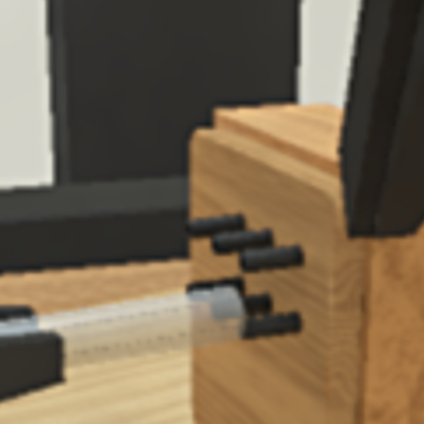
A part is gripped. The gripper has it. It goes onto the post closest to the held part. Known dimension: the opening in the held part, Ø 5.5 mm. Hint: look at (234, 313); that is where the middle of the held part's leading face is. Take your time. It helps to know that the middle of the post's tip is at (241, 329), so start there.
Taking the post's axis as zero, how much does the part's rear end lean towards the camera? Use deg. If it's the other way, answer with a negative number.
-1
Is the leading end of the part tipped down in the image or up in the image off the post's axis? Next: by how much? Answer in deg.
up, 1 deg
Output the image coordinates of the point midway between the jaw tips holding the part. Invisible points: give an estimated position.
(47, 343)
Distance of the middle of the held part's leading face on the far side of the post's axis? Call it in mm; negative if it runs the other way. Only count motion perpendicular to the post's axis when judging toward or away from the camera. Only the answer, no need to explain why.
1.0
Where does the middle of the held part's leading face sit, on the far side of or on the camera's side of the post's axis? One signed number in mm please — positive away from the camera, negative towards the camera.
1.0
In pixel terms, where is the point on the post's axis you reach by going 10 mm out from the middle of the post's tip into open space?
(196, 336)
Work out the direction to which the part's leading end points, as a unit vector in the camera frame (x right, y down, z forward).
[0.92, -0.19, 0.35]
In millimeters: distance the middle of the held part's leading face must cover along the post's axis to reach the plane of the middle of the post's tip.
0.5 mm
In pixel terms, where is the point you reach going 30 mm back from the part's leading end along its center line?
(97, 335)
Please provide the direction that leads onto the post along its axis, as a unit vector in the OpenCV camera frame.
[0.92, -0.17, 0.36]
